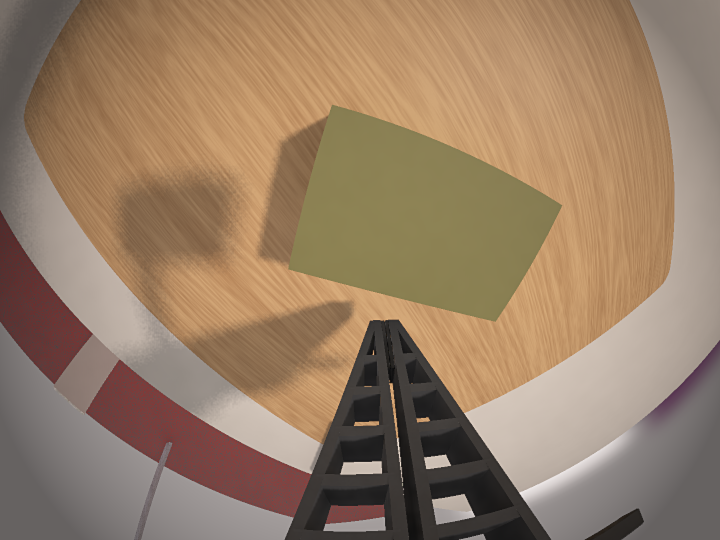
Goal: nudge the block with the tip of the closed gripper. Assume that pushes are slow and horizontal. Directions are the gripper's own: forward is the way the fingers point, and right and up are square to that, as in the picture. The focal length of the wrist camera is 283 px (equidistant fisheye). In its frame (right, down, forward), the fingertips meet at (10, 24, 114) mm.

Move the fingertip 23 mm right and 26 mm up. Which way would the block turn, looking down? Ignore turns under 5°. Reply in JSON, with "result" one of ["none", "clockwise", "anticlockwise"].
{"result": "anticlockwise"}

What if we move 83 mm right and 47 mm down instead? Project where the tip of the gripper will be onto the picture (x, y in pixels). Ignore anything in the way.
(520, 377)

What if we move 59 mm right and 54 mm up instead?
(541, 203)

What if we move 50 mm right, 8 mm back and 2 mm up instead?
(502, 329)
